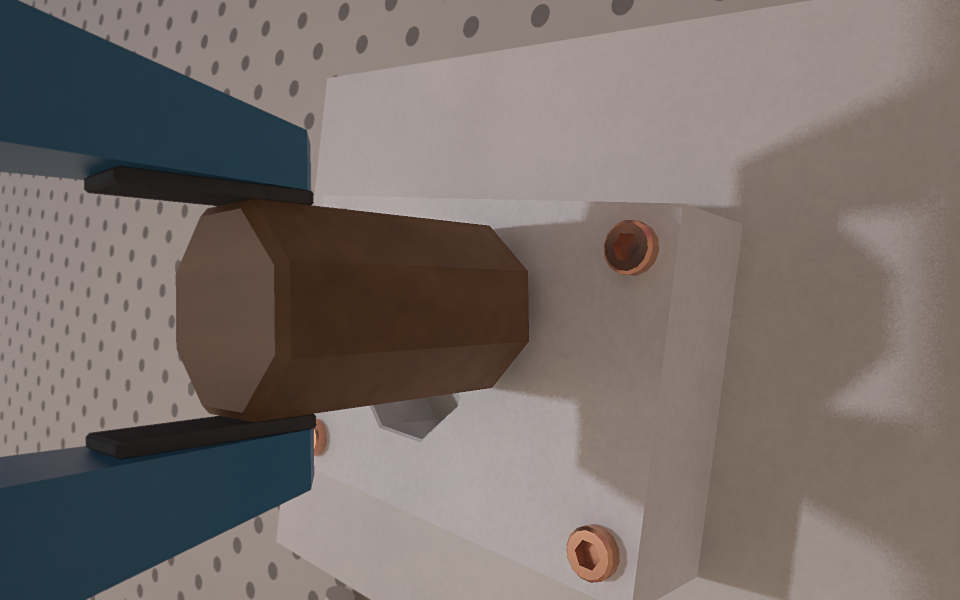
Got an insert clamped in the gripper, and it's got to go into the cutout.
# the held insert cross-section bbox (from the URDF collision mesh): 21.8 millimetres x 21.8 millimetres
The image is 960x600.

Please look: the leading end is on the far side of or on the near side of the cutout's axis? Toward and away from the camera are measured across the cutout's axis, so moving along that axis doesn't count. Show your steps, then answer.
Leading end at (471, 306), cutout at (407, 361)
Gap along the axis ≈ 1.8 mm
Pushed straight in, it lands at (479, 307)
Its miss has a component of 70.5 px to the near side
Scale that way ≈ 4.86 px/mm
Offset = 70.5 / 4.86 = 14.5 mm
Answer: Near side
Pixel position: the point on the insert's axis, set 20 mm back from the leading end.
(357, 308)
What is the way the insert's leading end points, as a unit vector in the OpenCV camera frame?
[0.68, 0.00, 0.74]
